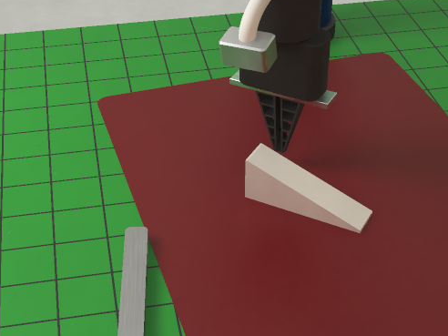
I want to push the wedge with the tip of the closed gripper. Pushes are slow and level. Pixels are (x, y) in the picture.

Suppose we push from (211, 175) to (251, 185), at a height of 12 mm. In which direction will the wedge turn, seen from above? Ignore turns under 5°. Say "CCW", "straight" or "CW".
straight
